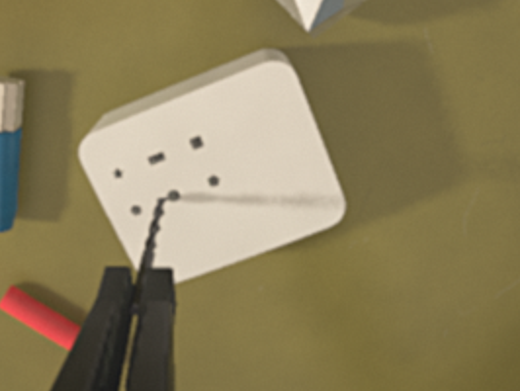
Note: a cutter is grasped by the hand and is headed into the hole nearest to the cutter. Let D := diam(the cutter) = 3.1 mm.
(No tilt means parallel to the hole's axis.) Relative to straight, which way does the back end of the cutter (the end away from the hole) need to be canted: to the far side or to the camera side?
Camera side

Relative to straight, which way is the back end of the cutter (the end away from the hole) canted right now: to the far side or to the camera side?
Far side

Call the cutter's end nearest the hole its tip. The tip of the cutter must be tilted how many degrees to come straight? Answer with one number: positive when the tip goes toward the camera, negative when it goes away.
-6°

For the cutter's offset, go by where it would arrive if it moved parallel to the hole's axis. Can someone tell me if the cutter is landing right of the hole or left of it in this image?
It's landing left of it.

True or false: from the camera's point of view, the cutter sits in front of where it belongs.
False

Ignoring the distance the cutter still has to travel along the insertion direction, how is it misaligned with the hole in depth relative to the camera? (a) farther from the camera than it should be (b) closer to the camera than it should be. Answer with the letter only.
a
